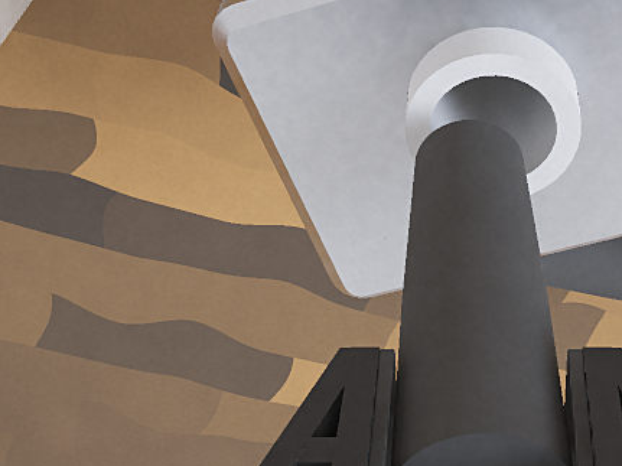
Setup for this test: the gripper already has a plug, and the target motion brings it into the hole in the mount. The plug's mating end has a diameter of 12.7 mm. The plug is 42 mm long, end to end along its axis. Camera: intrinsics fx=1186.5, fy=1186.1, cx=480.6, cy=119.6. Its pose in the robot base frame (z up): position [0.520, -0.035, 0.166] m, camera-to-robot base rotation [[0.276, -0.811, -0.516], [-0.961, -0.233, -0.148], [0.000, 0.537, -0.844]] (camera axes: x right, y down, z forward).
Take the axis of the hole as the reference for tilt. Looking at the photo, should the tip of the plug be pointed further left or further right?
It should be pointed further right.
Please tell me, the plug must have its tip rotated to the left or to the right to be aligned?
To the right.
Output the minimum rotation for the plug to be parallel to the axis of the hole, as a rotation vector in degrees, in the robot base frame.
[-2, -1, 0]
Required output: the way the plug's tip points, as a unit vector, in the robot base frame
[-0.01, 0.03, -1.00]
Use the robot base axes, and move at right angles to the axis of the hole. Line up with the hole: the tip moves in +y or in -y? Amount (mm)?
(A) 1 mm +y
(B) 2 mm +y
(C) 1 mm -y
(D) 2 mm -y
D
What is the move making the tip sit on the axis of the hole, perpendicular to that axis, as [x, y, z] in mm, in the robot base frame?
[2.3, -1.9, 0.0]
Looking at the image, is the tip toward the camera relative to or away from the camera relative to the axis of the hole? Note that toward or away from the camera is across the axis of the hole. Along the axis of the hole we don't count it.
away
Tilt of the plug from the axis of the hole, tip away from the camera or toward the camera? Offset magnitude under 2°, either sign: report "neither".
neither
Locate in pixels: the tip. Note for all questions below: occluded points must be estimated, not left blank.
[469, 165]
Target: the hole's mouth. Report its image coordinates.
[493, 130]
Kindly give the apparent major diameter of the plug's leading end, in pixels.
108
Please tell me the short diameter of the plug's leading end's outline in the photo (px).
89
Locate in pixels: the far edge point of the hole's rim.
[492, 182]
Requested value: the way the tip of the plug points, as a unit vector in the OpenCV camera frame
[-0.03, -0.54, 0.84]
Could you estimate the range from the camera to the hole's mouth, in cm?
12.3 cm
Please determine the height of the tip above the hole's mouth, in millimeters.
4
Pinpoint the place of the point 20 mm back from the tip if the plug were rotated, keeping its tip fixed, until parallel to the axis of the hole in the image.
[467, 295]
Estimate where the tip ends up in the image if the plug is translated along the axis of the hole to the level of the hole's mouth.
[469, 144]
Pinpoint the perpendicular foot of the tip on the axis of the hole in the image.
[493, 151]
